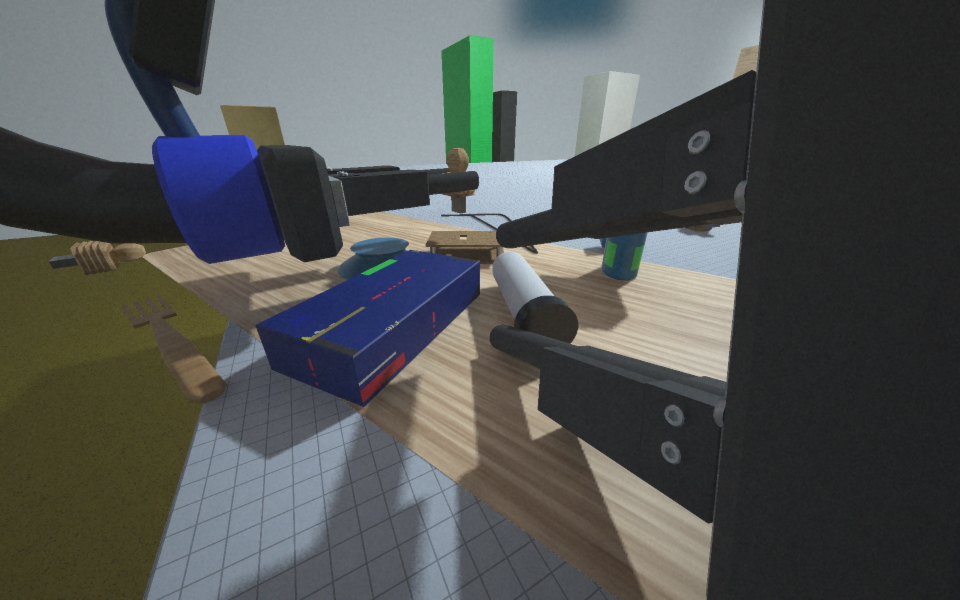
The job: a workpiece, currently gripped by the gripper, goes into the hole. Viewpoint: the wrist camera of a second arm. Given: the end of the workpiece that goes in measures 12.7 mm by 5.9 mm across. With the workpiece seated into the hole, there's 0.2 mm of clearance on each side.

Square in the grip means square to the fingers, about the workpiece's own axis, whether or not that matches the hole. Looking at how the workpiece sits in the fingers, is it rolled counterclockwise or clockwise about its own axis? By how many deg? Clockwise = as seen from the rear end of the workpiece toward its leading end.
Unclear from this view: probably between 16° clockwise and 17° counterclockwise. A closer look or another angle would help.

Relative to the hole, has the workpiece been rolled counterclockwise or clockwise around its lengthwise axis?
counterclockwise

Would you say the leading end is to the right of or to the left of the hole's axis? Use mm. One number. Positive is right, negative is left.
-3.4

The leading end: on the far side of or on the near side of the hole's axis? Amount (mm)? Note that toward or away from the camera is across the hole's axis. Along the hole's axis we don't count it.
Hard to tell from this view: probably between 9.0 mm to the near side and 4.0 mm to the far side. I'd look again from closer, or from another side.
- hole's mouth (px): (463, 237)
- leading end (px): (458, 212)
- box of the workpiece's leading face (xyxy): [451, 210, 465, 213]
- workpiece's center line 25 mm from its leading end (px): (458, 181)
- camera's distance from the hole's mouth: 29.2 cm
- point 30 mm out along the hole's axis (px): (462, 202)
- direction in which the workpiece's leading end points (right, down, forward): [-0.01, 0.89, 0.45]
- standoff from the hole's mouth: 22.1 mm
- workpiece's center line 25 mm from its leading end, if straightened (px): (457, 181)
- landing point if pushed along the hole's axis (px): (459, 237)
